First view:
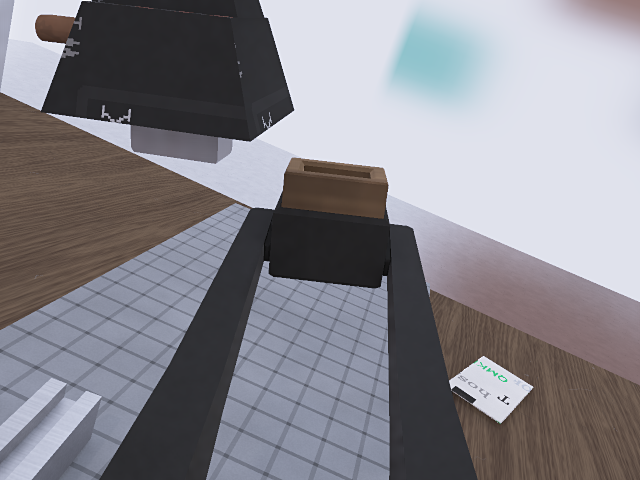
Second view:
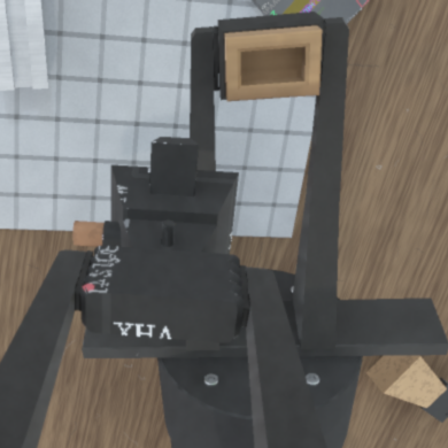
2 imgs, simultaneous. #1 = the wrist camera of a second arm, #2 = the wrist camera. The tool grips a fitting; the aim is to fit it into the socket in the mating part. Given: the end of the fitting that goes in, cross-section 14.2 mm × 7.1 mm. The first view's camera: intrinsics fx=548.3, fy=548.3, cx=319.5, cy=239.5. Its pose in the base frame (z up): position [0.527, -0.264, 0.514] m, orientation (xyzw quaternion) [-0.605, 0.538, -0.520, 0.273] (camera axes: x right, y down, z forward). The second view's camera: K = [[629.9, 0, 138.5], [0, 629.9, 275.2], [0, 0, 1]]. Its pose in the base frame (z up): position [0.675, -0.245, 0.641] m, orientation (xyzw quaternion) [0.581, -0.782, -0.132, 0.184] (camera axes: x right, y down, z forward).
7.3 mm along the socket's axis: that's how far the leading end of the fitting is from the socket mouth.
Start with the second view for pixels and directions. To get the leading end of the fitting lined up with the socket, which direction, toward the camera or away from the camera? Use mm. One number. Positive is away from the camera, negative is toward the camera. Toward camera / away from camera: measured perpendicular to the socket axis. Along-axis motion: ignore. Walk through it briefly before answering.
The second view: tip at [172, 209], socket at [273, 67]
The first view: tip at [182, 153], socket at [337, 169]
Let g be the gap along the axis, d the offset away from the second view's camera, and s the offset to the right in the second view
s ≈ -26.5 mm
In the second view it looks 18.6 mm out along the axis: 0.2 g + 0.89 d + 0.4 s = 18.6
In the first view it looks -0.3 mm out along the axis: 0.97 g - 0.23 d + 0.01 s = -0.3
Solving: g = 7.4 mm, d = 31.2 mm
=> -31.2
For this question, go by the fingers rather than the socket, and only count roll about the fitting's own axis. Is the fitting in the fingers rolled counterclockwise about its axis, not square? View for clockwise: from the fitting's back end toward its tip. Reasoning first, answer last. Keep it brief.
Across its tip, its midline runs from [146, 207] to [199, 211]
Square in the fingers, that would run from [146, 206] to [199, 211]
So it's rolled about 2° counterclockwise
=> Yes
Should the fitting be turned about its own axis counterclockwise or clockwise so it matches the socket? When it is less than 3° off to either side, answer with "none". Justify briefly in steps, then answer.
Across its tip, its midline runs from [146, 207] to [199, 211]
Matched to the socket, that would run from [146, 210] to [199, 208]
So it's rolled about 7° clockwise
=> Counterclockwise
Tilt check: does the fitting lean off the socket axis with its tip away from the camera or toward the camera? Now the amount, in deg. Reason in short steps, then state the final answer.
Tip at [172, 209]
30 mm back along its center line: [165, 267]
If it were straight, that would be at [166, 263]
The difference has a component of 4.3 px away from the camera
At about 4.18 px/mm, that's 4.3 / 4.18 = 1.0 mm
Its back end leans asin(1.0 / 30) = 2° that way, so its tip points toward the camera
=> Toward, 2°
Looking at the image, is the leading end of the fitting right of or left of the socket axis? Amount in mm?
Left, 26.5 mm
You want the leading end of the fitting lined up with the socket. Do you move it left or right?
Right
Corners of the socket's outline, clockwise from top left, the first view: [304, 161], [370, 169], [371, 177], [302, 169]
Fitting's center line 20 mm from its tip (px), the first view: [183, 20]
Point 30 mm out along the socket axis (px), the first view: [354, 24]
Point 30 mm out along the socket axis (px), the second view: [287, 96]
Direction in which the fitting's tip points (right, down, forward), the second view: [0.10, -0.51, 0.86]
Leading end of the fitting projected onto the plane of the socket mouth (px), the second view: [174, 198]
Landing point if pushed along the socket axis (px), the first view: [182, 196]
